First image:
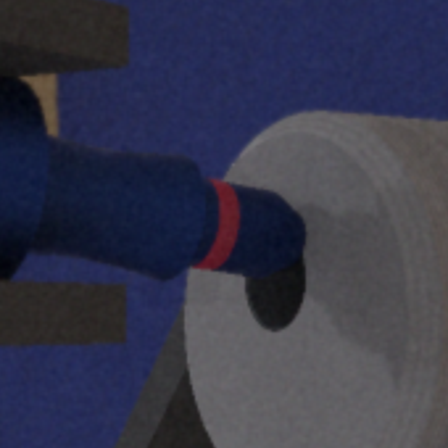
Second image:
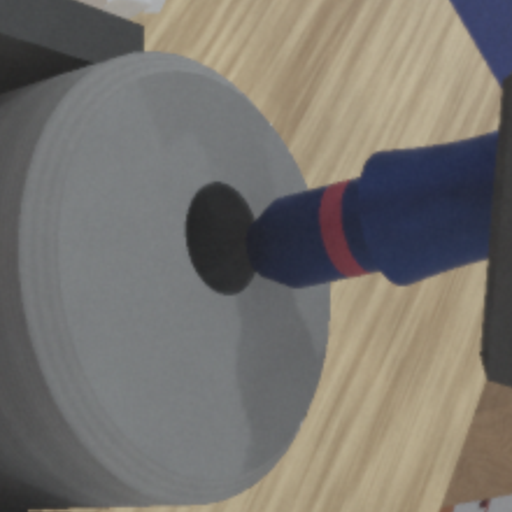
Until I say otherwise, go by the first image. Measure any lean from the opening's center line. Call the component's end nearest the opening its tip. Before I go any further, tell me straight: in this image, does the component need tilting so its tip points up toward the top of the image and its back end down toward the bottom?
Yes

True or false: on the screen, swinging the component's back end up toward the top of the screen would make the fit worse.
True

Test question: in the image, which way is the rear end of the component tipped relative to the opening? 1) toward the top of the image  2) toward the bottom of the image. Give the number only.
1

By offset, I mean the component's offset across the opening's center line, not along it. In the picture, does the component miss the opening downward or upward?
It misses upward in the picture.

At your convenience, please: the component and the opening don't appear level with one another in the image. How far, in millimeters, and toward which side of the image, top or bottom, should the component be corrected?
Toward the bottom, 3.6 mm

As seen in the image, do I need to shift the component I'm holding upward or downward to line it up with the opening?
downward

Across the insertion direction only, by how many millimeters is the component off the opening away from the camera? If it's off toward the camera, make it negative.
-2.6 mm

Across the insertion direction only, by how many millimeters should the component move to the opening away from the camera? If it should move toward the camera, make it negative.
+2.6 mm

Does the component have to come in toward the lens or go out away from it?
out
